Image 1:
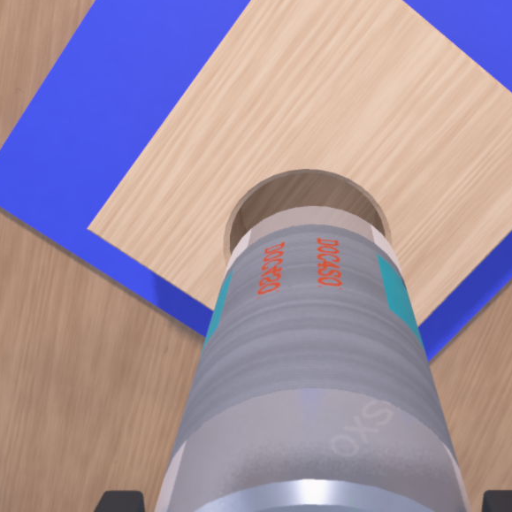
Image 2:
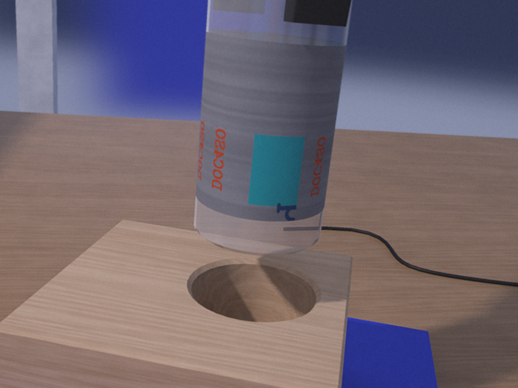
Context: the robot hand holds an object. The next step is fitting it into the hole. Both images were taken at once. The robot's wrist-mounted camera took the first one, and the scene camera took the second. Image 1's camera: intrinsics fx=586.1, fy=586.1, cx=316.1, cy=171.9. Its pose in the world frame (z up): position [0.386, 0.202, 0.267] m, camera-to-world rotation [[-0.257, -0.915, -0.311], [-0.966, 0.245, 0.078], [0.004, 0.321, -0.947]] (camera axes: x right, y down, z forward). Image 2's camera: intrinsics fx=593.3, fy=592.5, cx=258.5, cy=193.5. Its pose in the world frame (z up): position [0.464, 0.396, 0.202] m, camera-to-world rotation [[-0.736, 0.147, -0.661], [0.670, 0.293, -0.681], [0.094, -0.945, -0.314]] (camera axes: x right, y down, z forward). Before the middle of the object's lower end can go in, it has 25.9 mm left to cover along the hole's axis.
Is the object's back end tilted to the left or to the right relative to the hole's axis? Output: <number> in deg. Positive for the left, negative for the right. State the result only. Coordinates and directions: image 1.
0

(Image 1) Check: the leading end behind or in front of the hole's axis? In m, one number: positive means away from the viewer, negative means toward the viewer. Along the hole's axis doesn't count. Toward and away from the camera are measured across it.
-0.0004

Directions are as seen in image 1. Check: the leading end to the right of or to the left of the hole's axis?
right

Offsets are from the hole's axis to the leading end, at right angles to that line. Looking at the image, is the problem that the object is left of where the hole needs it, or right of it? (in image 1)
It's right of it.

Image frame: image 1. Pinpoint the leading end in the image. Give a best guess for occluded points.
(313, 285)

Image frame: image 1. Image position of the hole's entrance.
(307, 249)

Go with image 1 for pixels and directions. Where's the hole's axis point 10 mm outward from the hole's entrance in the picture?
(307, 262)

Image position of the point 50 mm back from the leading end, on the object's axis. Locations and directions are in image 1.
(313, 394)

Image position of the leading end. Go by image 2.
(256, 231)

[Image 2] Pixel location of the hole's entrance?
(254, 286)

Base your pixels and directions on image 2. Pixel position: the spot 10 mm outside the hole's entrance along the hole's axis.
(256, 266)

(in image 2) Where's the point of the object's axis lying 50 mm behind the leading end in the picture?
(268, 117)

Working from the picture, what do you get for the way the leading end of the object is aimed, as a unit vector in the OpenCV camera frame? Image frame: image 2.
[-0.09, 0.94, 0.31]

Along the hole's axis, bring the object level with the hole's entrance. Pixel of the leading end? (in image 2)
(251, 284)

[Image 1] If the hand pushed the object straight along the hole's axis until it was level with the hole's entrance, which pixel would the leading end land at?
(313, 248)
